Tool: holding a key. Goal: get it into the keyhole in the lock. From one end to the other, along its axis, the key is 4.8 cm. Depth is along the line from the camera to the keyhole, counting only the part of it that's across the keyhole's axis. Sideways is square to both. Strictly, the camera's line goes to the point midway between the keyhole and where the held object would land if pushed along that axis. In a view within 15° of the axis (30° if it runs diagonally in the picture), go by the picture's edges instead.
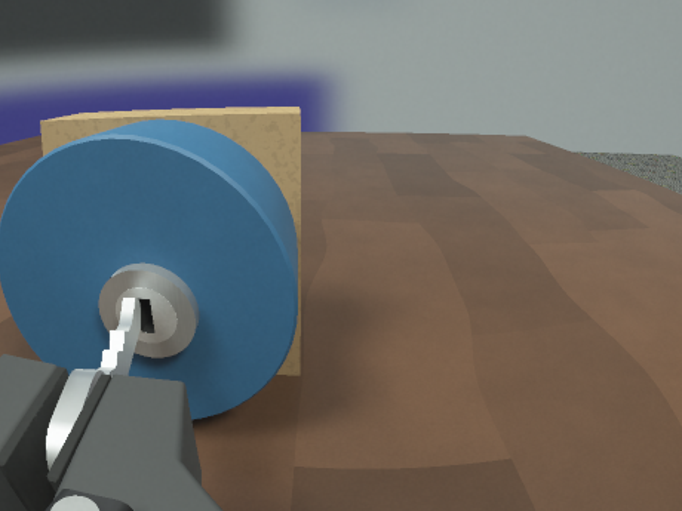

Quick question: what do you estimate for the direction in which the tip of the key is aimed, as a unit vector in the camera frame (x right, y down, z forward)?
[-0.12, -0.24, 0.96]

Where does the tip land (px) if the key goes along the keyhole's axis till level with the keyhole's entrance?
(136, 301)

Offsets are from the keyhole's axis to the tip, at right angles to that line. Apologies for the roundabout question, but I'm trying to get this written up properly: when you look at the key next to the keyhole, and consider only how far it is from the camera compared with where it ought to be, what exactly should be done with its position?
Move it farther from the camera

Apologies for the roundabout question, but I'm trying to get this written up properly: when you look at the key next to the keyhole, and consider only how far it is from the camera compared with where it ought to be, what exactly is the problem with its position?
It's too close to the camera

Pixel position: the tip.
(134, 305)

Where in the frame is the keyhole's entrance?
(145, 316)

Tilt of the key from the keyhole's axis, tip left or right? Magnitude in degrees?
8.6° left

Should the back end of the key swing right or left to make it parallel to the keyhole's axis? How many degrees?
8.6° left

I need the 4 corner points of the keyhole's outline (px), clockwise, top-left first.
(135, 298), (150, 299), (155, 333), (141, 332)

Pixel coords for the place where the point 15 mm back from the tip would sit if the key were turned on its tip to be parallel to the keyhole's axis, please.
(107, 344)

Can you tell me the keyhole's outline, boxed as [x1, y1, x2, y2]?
[135, 298, 155, 333]

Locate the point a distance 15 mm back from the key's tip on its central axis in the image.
(120, 348)

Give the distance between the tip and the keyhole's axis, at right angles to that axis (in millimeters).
3.8
